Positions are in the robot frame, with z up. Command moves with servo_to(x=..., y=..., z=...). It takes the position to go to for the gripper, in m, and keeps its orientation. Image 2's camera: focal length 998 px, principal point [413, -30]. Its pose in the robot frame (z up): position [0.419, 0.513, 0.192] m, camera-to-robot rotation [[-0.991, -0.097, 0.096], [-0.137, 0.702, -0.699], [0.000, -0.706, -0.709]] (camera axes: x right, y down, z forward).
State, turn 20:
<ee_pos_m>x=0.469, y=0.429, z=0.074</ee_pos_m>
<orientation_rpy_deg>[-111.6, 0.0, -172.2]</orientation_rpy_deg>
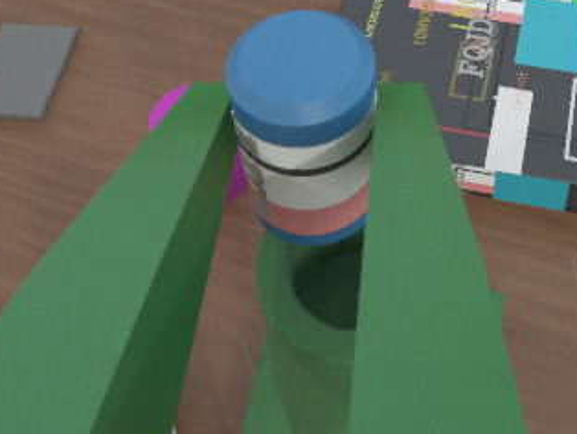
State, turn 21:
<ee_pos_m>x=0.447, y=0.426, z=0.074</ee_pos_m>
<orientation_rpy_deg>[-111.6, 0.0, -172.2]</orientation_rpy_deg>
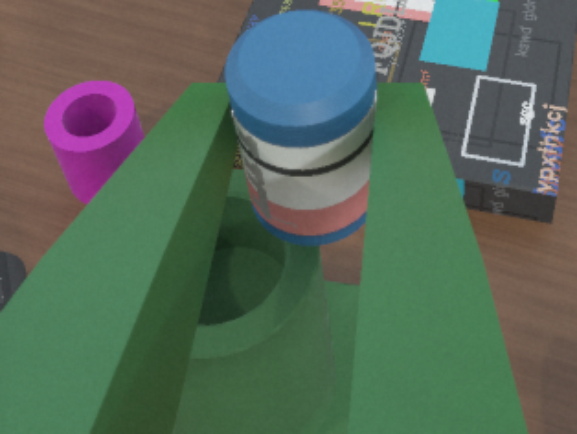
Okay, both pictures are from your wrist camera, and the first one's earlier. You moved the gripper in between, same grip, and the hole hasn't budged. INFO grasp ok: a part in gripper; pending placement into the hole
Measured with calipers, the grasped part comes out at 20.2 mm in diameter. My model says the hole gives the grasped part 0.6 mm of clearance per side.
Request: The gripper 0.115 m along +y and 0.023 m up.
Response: servo_to(x=0.447, y=0.541, z=0.097)
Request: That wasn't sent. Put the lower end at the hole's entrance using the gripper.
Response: servo_to(x=0.460, y=0.437, z=0.072)
